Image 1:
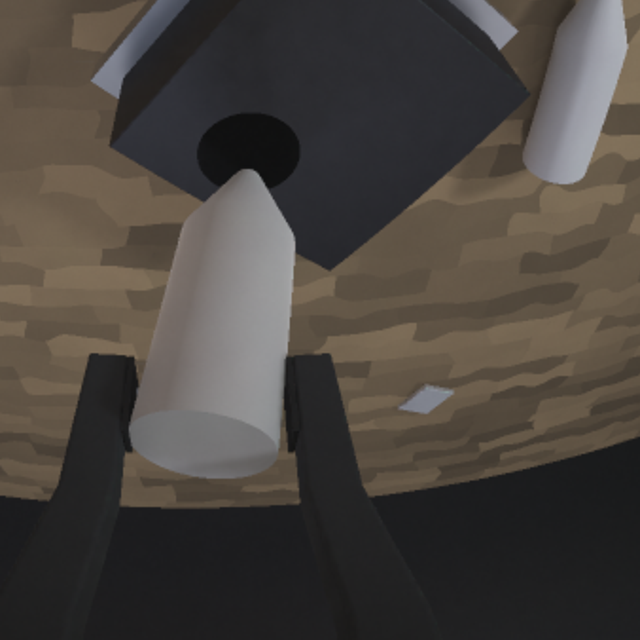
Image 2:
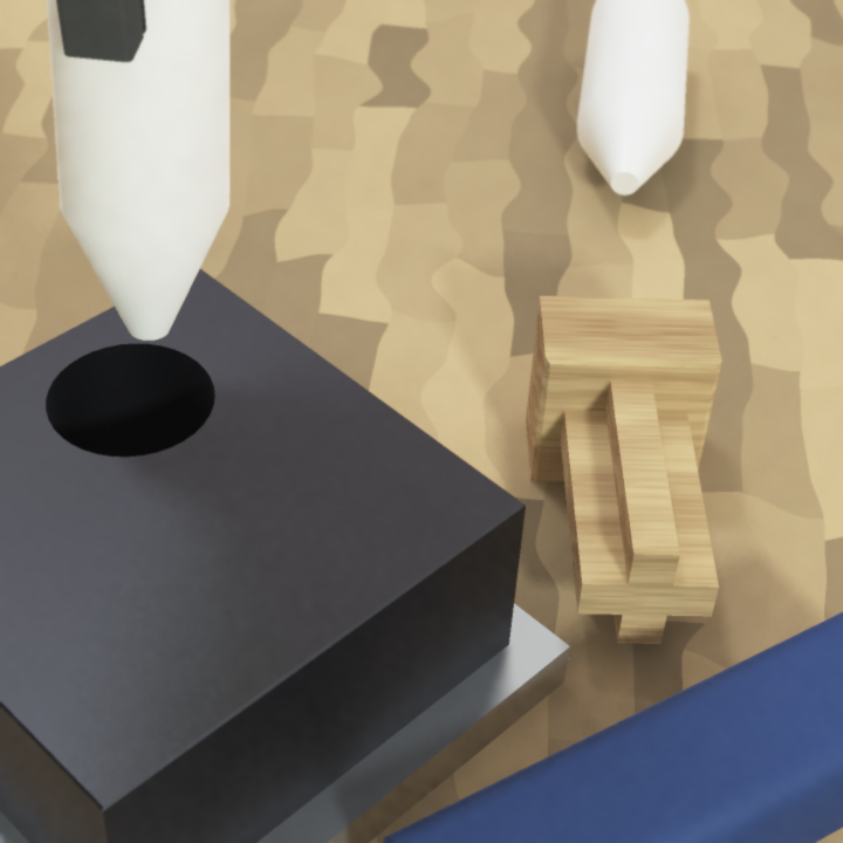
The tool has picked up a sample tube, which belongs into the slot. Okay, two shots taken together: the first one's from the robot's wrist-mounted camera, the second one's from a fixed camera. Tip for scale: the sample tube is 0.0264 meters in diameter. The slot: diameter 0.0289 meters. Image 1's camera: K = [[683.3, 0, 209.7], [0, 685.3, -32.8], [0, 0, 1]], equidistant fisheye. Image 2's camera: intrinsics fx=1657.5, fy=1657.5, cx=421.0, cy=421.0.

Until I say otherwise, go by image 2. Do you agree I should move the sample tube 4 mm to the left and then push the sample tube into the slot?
No. Swing the sample tube's back end 3° to the left and 8° toward the viewer, pivoting on its tip. Then make that move, and guide it straight in.

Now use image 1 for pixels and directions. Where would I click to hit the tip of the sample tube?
x=247, y=178

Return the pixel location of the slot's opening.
x=248, y=154

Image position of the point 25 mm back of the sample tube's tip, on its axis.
x=236, y=246

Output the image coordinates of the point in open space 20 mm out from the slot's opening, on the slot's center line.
x=252, y=202

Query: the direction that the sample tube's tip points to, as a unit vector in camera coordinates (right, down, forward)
[0.14, -0.37, 0.92]

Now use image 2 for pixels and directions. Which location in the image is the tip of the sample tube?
x=149, y=329

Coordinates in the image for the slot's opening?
x=130, y=398

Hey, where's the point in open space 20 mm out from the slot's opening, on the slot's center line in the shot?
x=120, y=308

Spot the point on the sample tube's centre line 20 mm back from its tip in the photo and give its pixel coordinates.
x=145, y=223

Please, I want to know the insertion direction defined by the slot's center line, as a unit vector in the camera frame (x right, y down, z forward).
[-0.04, 0.73, 0.69]

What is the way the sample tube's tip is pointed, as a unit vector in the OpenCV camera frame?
[-0.07, 0.81, 0.58]

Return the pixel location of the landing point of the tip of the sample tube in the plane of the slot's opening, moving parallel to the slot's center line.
x=155, y=396

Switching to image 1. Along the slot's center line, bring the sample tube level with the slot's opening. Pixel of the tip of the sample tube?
x=245, y=143
